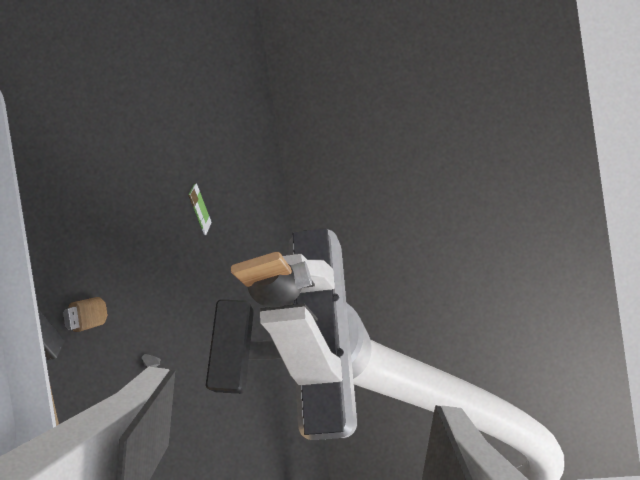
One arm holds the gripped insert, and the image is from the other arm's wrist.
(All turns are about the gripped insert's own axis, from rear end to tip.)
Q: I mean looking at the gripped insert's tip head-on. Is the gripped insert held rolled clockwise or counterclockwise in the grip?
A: counterclockwise
